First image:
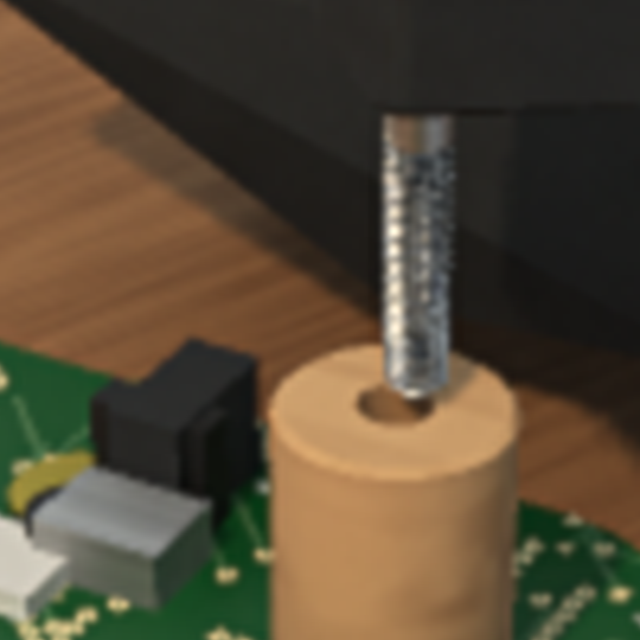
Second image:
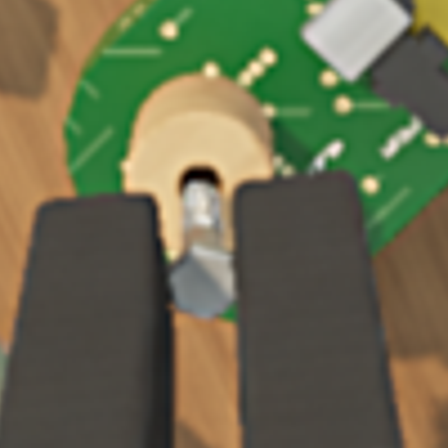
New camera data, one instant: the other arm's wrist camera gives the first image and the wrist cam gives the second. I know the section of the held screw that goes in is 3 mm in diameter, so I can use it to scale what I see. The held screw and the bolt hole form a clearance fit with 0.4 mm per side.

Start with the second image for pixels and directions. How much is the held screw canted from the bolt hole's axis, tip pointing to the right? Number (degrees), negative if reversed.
-1
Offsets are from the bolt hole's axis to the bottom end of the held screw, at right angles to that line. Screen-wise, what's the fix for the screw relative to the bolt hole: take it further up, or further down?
Take it further up on the screen.
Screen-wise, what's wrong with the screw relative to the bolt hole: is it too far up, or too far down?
It's too far down on the screen.
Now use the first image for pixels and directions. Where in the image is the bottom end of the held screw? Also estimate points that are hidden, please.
[415, 380]
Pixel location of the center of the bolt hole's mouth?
[395, 404]
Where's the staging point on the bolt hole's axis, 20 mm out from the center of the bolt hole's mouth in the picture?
[400, 1]
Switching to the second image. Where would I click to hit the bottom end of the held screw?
[200, 201]
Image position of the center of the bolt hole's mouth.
[200, 185]
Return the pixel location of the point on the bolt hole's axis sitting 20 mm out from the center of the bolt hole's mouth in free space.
[196, 255]
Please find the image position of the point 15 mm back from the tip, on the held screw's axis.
[202, 254]
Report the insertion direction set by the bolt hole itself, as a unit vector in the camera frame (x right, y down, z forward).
[0.01, -0.23, 0.97]
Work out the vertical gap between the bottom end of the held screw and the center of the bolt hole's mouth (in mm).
1
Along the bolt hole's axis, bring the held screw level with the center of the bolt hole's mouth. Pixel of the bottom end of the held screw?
[200, 197]
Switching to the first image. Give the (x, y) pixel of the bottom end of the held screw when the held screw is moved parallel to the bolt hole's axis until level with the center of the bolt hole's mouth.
[415, 401]
